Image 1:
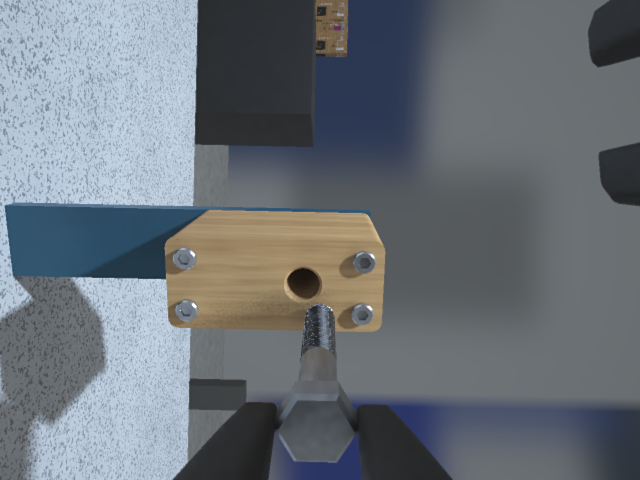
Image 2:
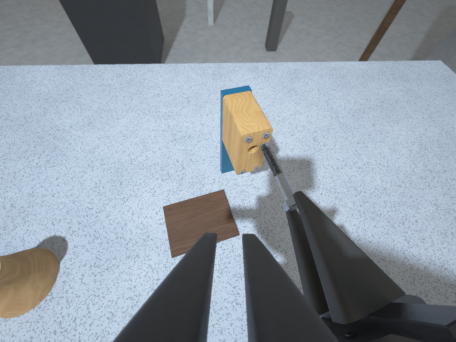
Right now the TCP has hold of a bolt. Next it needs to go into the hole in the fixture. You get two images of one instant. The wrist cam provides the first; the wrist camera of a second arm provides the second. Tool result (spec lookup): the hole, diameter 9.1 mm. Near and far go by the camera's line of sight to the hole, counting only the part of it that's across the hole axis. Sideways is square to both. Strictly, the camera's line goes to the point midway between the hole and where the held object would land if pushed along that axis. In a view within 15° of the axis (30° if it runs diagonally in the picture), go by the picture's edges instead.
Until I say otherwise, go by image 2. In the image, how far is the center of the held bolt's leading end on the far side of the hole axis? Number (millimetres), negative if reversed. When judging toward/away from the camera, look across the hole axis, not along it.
-0.8

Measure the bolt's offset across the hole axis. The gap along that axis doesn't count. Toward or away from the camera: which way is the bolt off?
Toward the camera

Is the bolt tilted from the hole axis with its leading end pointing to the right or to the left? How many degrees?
Right, 1°
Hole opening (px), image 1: x=302, y=285
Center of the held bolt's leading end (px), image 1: x=319, y=316
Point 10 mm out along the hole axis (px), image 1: x=301, y=297
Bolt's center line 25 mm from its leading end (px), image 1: x=318, y=356
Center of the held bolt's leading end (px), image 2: x=264, y=145
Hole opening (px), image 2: x=253, y=149
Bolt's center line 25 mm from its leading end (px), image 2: x=277, y=171
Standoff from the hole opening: 2.0 mm
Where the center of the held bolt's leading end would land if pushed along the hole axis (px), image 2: x=263, y=143
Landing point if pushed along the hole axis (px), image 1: x=319, y=314
